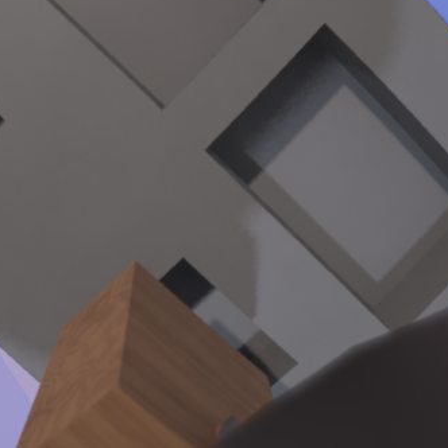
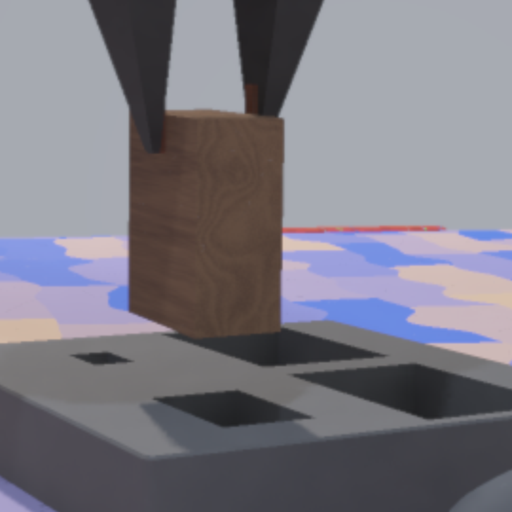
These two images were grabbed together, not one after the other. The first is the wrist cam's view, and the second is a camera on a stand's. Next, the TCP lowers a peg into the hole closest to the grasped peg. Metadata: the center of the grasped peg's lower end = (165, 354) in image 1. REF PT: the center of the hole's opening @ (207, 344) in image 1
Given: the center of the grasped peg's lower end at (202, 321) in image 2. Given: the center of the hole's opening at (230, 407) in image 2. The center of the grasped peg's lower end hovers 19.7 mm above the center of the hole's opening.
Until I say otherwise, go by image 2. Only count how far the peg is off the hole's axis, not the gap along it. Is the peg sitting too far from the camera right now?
Yes

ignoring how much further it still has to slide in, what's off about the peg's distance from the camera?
it's too far

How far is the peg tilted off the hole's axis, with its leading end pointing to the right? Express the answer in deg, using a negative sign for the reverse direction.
-1

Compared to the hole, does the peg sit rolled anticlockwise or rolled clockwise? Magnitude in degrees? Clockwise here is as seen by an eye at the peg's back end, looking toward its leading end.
0 degrees

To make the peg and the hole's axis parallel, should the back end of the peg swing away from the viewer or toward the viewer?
Away

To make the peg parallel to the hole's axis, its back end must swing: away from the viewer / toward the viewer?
Away

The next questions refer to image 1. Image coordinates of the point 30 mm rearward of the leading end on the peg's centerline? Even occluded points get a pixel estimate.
(165, 432)

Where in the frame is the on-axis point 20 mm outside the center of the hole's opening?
(210, 382)

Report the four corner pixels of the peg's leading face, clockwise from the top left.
(61, 328), (135, 259), (266, 376), (192, 436)

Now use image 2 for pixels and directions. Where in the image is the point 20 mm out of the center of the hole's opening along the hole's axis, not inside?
(231, 325)

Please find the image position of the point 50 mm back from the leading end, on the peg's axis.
(204, 118)

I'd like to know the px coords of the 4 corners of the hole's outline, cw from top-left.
(150, 398), (237, 389), (316, 418), (223, 427)

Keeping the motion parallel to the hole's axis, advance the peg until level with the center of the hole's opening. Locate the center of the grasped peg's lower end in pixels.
(202, 400)

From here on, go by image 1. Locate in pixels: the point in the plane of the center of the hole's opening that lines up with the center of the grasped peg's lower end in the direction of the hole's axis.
(167, 320)

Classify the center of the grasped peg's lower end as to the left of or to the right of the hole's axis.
Left

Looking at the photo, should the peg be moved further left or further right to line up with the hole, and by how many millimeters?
Further right, 10 mm
